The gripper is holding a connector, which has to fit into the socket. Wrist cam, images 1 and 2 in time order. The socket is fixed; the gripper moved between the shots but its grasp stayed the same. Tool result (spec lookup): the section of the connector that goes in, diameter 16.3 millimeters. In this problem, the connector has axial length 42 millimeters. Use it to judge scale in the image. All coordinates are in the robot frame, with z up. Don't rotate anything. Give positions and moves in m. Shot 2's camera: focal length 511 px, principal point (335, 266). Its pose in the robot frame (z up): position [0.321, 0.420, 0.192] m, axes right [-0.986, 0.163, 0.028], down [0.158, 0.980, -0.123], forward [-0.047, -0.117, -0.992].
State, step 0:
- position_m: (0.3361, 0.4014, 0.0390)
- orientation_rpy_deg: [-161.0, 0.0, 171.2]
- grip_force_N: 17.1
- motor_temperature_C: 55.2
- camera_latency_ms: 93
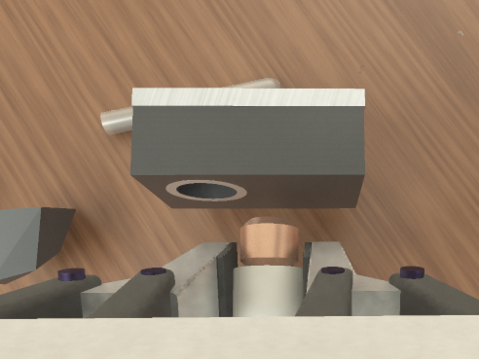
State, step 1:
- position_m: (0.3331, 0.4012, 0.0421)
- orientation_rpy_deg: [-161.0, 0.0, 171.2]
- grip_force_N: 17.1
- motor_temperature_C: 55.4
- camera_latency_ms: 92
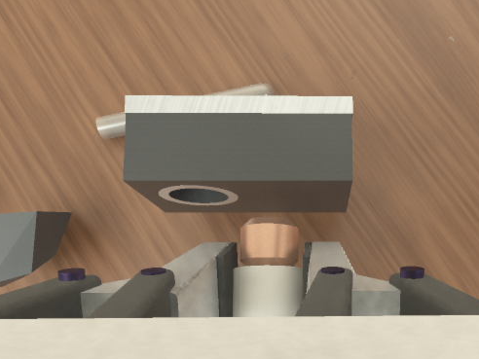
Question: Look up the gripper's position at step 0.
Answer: (0.3361, 0.4014, 0.0390)
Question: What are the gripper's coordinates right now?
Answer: (0.3331, 0.4012, 0.0421)
